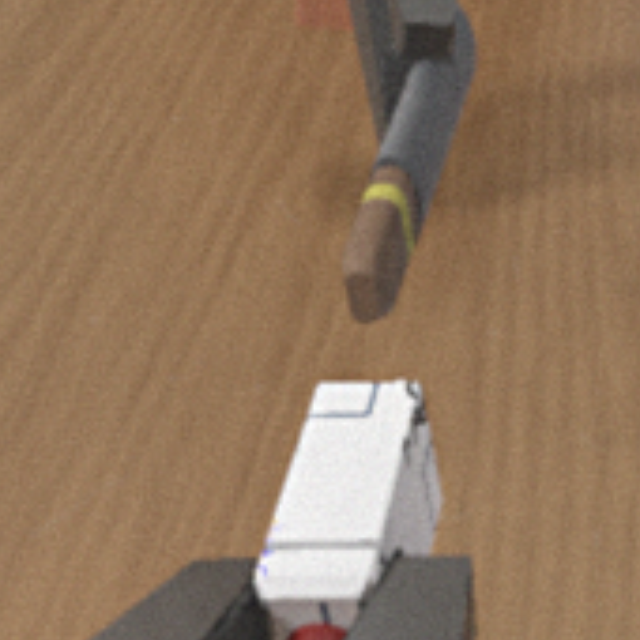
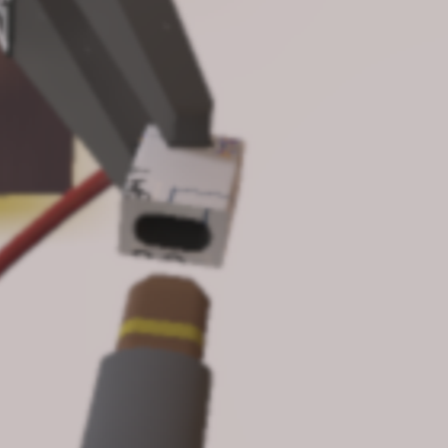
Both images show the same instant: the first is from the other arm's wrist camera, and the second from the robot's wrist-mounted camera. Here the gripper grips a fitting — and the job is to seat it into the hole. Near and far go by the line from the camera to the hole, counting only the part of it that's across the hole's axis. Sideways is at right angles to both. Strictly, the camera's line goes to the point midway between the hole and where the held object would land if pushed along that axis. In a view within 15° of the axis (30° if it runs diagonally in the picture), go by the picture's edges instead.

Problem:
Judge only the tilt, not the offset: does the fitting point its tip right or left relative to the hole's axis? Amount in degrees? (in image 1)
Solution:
Left, 1 deg

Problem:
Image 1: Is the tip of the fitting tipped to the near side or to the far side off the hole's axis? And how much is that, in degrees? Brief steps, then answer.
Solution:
Tip at (361, 298)
50 mm back along its center line: (445, 70)
If it were straight, that would be at (440, 52)
The difference has a component of 15.7 px to the far side
At about 7.12 px/mm, that's 15.7 / 7.12 = 2.2 mm
Its back end leans asin(2.2 / 50) = 3° that way, so its tip points to the near side
Final answer: Near side, 3 deg

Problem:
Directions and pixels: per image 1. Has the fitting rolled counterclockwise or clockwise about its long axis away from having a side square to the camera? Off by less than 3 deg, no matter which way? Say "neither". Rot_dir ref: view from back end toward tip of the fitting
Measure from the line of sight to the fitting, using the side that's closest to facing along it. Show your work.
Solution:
Across its tip, its midline runs from (347, 298) to (376, 298)
Square to the camera, that would run from (347, 293) to (375, 303)
So it's rolled about 25° clockwise
Final answer: Clockwise

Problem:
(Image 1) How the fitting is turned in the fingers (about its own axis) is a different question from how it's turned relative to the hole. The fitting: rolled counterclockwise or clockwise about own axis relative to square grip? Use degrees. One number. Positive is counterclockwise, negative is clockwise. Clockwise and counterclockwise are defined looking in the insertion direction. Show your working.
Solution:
Across its tip, its midline runs from (347, 298) to (376, 298)
Square in the fingers, that would run from (347, 295) to (376, 300)
So it's rolled about 14° clockwise
Final answer: -14

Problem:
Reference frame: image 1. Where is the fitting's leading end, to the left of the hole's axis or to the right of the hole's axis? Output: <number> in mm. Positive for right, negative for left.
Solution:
-5.5

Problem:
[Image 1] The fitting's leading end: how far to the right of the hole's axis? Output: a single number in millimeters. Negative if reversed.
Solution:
-5.5

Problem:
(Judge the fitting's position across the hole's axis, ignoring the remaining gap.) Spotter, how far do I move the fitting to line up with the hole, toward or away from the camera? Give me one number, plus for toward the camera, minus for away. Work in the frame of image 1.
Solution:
+5.2 mm
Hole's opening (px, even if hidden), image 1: (381, 446)
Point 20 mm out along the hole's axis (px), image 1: (418, 308)
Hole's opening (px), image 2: (172, 232)
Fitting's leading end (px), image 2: (171, 285)
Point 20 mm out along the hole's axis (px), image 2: (150, 308)
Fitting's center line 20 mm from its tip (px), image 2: (155, 379)
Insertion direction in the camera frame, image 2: [-0.05, -0.51, 0.86]
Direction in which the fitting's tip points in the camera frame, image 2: [-0.09, -0.52, 0.85]
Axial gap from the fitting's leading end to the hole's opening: 25.8 mm
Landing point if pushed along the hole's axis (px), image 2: (198, 189)
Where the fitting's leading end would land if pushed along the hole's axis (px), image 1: (306, 471)
